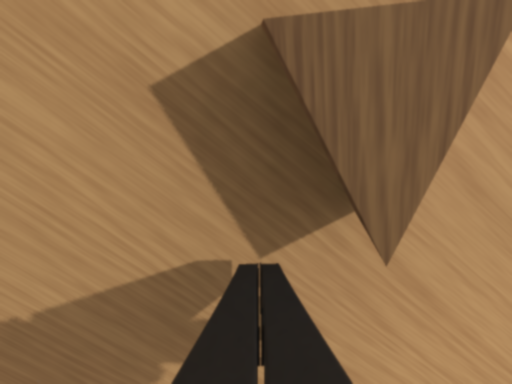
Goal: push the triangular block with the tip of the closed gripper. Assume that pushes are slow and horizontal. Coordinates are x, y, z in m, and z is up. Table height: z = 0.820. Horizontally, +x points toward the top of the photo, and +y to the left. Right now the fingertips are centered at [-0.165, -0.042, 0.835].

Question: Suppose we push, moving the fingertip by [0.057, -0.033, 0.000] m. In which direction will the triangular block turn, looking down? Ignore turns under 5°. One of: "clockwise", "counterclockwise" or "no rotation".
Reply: counterclockwise

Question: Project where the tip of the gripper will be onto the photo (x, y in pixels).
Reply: [392, 83]

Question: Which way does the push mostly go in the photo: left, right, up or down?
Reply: up
